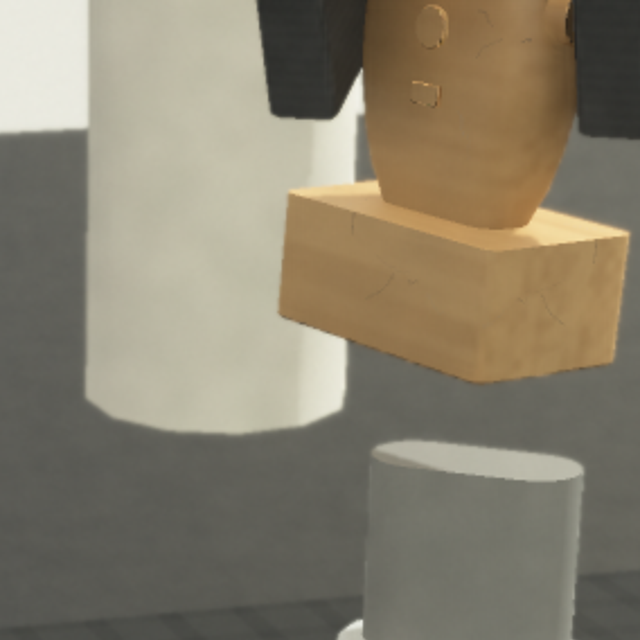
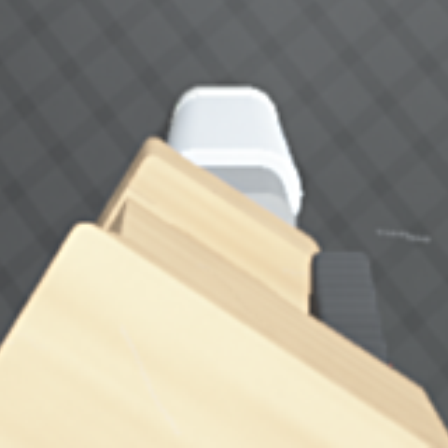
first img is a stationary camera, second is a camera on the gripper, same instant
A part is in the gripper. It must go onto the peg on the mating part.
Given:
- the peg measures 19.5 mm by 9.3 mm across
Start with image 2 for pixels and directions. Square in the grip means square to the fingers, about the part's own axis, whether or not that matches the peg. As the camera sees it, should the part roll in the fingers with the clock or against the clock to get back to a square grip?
against the clock
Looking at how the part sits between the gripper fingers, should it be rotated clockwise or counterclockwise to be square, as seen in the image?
Counterclockwise
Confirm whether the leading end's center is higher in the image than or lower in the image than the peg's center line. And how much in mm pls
0.4 mm higher
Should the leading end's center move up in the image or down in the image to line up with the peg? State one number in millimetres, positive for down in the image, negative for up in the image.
0.4
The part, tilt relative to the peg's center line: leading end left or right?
left
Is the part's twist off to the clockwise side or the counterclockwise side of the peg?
clockwise
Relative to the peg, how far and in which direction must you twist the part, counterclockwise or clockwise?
Twist it 32° counterclockwise.
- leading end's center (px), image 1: (440, 339)
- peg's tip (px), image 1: (475, 460)
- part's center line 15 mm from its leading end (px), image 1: (458, 177)
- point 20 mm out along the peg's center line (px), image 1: (488, 246)
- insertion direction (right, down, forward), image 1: [0.01, 0.95, 0.31]
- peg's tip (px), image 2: (229, 226)
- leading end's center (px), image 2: (201, 246)
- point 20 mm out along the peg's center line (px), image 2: (231, 271)
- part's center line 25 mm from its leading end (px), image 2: (208, 316)
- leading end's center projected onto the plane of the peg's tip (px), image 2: (202, 223)
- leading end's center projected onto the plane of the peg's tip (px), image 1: (434, 454)
